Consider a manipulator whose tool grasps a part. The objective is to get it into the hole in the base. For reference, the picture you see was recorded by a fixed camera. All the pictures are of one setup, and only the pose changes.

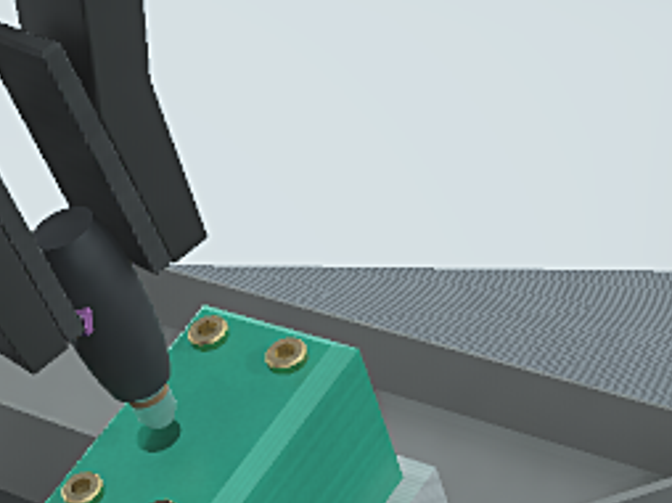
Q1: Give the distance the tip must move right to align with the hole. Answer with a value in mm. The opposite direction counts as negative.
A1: -1.0
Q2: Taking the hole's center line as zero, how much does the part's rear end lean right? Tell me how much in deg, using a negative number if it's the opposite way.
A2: -2.4
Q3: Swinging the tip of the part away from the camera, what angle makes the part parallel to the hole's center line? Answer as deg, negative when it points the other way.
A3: 8.0

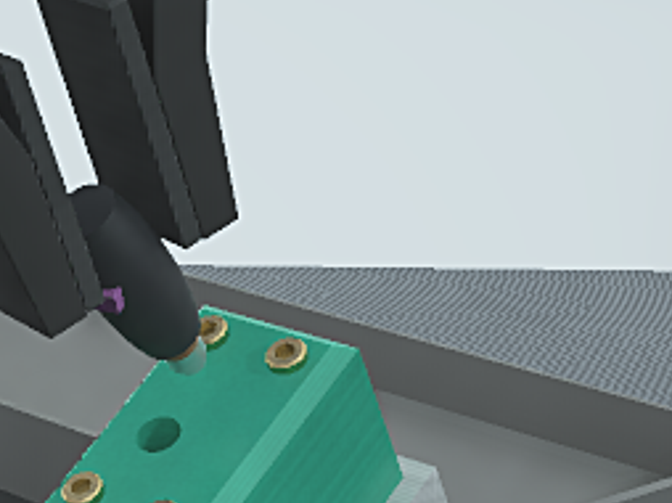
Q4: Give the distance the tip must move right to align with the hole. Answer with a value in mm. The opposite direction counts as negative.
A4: -6.7
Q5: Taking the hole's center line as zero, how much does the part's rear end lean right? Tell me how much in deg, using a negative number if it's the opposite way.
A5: -8.6
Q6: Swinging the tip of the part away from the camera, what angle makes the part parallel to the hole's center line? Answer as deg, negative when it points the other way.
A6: -3.6

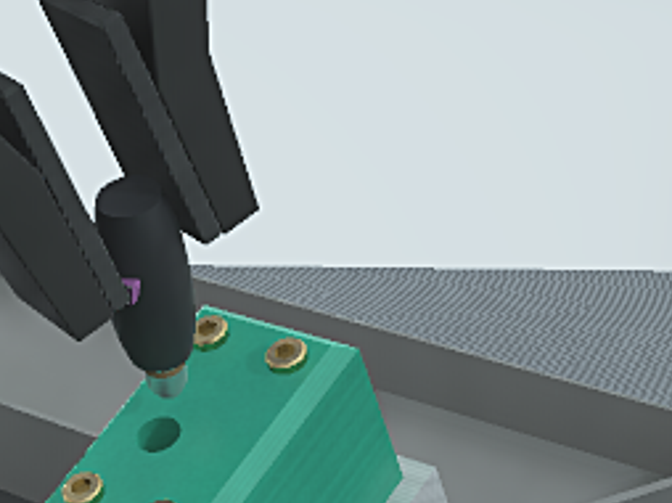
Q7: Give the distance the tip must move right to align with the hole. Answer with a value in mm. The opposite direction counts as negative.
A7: -3.2
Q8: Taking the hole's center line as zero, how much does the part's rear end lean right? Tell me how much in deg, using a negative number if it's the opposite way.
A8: 8.8
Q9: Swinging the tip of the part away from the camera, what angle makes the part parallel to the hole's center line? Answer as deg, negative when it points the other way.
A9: 0.4

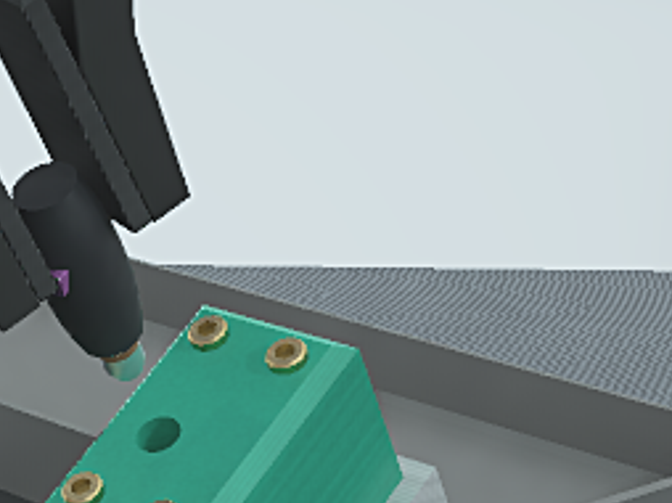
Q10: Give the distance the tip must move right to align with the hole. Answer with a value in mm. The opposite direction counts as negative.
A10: 0.0
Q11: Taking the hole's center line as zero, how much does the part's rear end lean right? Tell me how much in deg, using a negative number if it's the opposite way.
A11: 0.0
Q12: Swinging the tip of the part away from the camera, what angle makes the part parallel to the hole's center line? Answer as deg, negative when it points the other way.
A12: 0.0

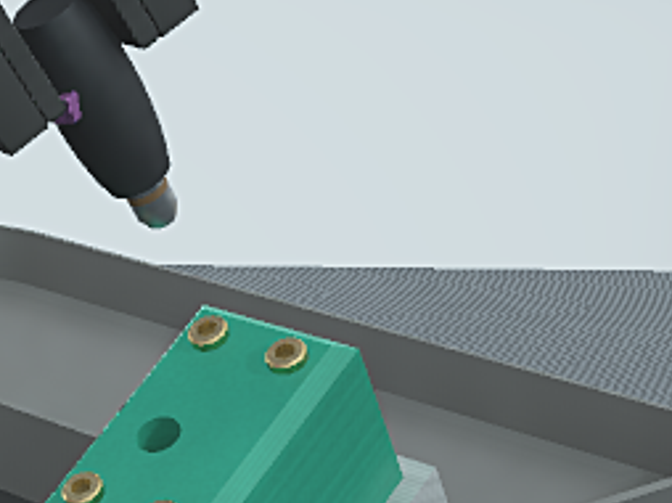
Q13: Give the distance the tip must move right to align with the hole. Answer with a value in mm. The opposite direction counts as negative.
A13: -9.7
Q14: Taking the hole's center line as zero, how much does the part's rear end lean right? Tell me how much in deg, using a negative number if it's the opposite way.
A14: -5.3
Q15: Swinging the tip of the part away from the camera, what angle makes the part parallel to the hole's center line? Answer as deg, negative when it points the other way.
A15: 8.7

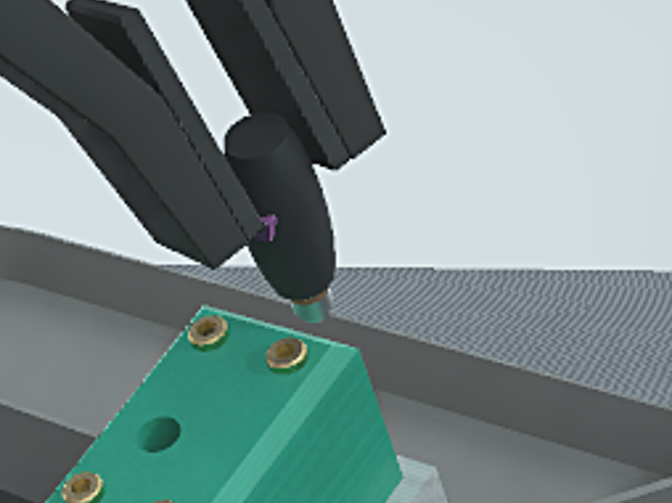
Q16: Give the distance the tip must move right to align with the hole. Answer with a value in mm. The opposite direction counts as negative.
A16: -21.5
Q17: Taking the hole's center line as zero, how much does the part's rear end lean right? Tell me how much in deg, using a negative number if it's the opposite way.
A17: 0.7
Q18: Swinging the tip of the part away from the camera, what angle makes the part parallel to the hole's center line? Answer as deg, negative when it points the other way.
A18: -1.7

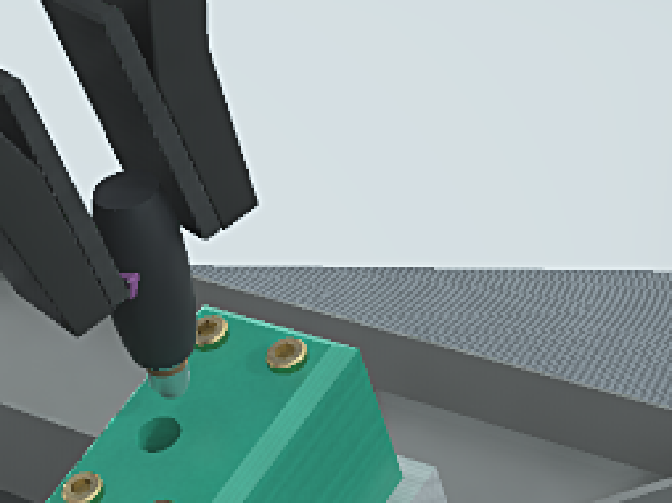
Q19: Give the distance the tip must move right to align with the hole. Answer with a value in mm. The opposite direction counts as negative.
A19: -3.5
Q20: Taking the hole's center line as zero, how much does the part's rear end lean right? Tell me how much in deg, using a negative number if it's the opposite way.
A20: 8.1
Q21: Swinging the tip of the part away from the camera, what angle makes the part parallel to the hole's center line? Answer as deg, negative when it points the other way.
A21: 3.4
